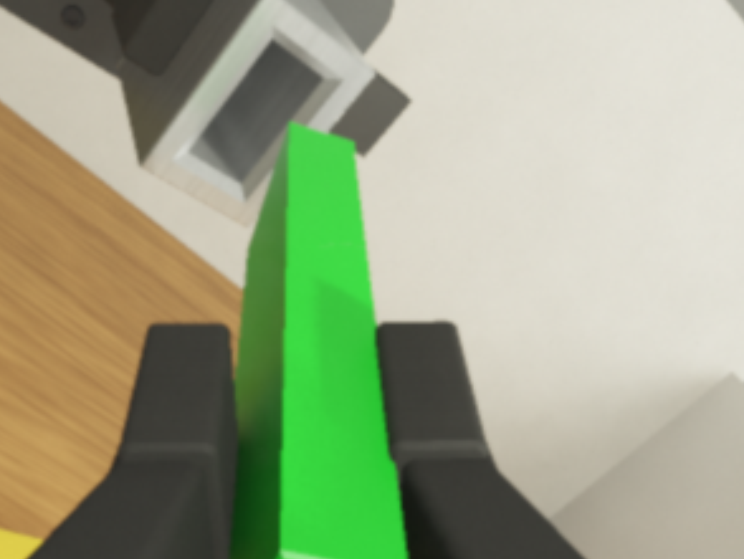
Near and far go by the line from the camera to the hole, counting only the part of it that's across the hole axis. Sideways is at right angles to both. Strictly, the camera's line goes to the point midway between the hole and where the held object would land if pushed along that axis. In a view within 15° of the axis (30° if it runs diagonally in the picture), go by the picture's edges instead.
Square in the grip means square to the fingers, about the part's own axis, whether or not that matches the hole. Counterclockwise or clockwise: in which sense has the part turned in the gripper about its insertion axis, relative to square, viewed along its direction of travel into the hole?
Clockwise
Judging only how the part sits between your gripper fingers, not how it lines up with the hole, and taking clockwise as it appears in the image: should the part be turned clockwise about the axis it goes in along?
No
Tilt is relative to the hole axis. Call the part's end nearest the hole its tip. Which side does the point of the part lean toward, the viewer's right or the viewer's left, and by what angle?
The viewer's right, 12°
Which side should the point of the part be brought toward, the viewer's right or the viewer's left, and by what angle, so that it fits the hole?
The viewer's left, 12°
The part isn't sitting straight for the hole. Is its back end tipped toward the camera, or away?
Toward
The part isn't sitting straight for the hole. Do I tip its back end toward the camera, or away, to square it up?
Away
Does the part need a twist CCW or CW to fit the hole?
It needs a 21° twist CW.
